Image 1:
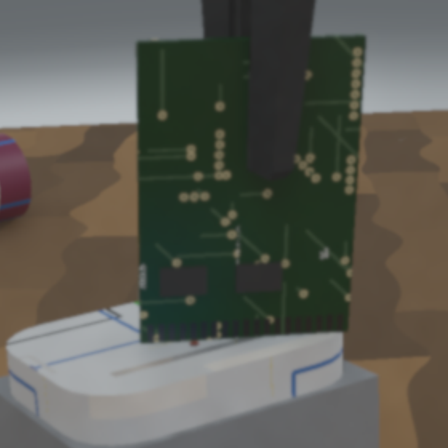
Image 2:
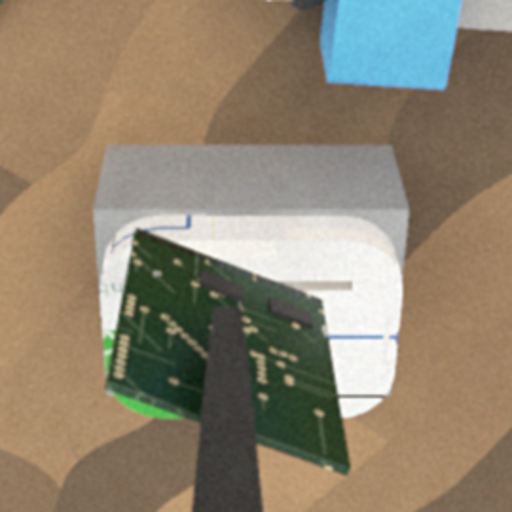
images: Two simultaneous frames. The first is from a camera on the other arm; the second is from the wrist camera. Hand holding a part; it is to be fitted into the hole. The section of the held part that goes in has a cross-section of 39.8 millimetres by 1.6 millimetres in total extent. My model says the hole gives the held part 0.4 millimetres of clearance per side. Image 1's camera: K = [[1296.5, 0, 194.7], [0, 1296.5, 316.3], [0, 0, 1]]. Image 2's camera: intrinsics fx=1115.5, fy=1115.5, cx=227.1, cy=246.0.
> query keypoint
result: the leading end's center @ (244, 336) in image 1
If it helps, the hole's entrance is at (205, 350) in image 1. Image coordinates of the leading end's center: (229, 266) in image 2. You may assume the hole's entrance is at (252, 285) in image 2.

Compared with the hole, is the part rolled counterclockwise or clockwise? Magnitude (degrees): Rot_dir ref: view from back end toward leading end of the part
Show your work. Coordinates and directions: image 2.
Across its leading end, its midline runs from (135, 230) to (320, 301)
Matched to the hole, that would run from (128, 266) to (329, 266)
So it's rolled about 23° clockwise
So: Clockwise, 23°
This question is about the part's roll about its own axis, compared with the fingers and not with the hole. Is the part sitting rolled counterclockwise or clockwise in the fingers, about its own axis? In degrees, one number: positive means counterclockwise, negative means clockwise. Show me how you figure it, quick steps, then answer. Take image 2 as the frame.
Across its leading end, its midline runs from (135, 230) to (320, 301)
Square in the fingers, that would run from (128, 266) to (329, 266)
So it's rolled about 23° clockwise
So: -23
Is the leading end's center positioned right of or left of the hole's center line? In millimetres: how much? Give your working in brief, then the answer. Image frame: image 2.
Leading end at (229, 266), hole at (252, 285)
Gap along the axis ≈ 3.6 mm
Pushed straight in, it lands at (229, 256)
Its miss has a component of 22.5 px left
Scale that way ≈ 4.99 px/mm
Offset = 22.5 / 4.99 = 4.5 mm
So: Left, 4.5 mm
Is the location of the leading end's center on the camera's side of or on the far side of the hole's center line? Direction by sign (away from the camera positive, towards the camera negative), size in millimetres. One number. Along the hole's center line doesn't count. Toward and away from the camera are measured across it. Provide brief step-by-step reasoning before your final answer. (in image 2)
Image 2: leading end at (229, 266), hole at (252, 285)
Image 1: leading end at (244, 336), hole at (205, 350)
Let g be the gap along the axis, d the offset away from image 2's camera, and s the offset to the right in image 2
s ≈ -4.5 mm
In image 2 it looks -3.9 mm out along the axis: 0.56 g + 0.83 d + 0.01 s = -3.9
In image 1 it looks 2.1 mm out along the axis: 0.94 g + 0.3 d - 0.18 s = 2.1
Solving: g = 3.6 mm, d = -7.1 mm
So: -7.1
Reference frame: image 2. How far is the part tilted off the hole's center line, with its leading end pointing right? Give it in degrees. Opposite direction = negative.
0
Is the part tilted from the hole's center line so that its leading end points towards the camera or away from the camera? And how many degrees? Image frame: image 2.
Away, 7°
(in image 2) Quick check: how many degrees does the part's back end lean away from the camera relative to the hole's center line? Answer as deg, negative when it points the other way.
-7
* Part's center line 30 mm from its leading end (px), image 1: (248, 186)
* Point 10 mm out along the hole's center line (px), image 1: (202, 300)
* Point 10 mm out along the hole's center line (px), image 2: (253, 314)
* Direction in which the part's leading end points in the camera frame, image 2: [0.00, -0.42, 0.91]
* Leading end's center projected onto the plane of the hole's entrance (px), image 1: (245, 354)
